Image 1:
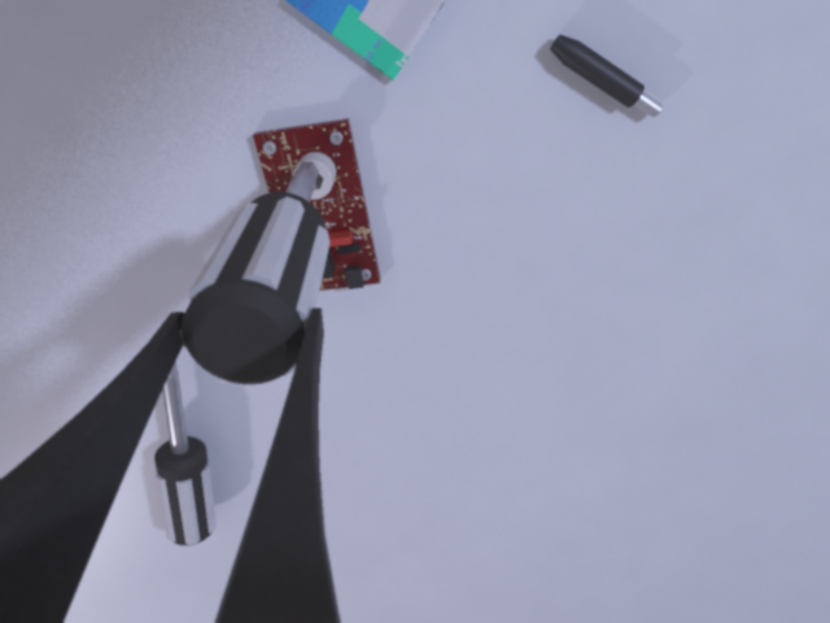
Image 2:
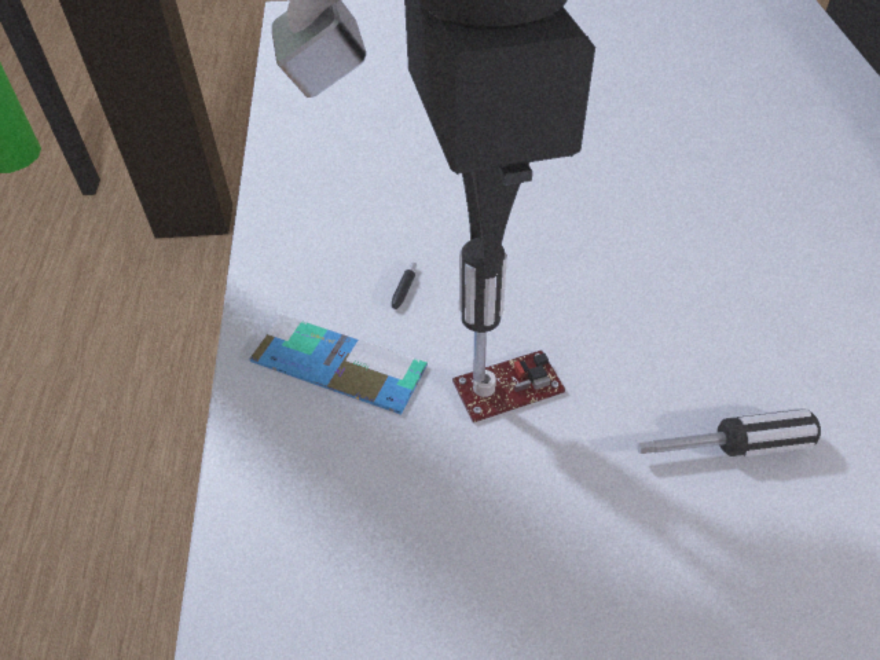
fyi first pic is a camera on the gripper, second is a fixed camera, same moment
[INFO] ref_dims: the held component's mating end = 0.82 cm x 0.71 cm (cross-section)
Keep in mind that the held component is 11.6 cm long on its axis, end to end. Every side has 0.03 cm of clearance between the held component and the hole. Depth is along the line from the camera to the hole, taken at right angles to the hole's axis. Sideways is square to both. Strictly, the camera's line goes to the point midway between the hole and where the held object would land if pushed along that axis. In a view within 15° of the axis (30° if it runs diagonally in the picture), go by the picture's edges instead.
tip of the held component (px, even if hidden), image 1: (308,170)
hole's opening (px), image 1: (312,180)
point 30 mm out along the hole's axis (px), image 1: (297,209)
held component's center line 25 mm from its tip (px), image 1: (299,193)
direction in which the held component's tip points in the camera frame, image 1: [-0.04, -0.50, 0.86]
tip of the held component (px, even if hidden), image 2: (478,378)
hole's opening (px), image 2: (484,378)
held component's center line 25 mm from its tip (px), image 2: (479,354)
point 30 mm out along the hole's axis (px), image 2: (487,351)
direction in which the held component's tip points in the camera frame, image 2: [0.02, 0.68, 0.74]
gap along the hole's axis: 2.7 mm
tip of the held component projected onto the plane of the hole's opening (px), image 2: (478,380)
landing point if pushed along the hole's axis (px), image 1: (309,168)

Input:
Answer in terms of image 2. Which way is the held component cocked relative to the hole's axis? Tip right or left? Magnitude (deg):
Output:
1° right

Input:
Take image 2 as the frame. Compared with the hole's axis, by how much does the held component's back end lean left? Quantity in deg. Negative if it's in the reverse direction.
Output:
1

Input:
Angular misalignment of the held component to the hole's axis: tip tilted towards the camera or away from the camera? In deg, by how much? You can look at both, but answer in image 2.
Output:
3° towards

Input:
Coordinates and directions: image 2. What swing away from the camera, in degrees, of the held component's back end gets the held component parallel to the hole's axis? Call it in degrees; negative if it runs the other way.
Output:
-3

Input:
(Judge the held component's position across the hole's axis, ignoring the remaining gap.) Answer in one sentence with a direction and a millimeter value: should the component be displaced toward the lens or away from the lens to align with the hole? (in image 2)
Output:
It should be displaced 2.0 mm away from the lens.

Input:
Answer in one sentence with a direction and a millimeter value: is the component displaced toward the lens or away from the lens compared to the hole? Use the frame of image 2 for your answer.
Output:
It is displaced 2.0 mm toward the lens.

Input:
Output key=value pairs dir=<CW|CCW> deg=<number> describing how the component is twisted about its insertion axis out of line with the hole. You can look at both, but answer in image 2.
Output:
dir=CW deg=8

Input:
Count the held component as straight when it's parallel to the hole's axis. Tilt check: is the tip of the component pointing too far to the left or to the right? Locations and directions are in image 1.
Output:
left

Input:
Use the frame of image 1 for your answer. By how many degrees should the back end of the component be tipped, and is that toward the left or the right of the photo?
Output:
2°, toward the left.
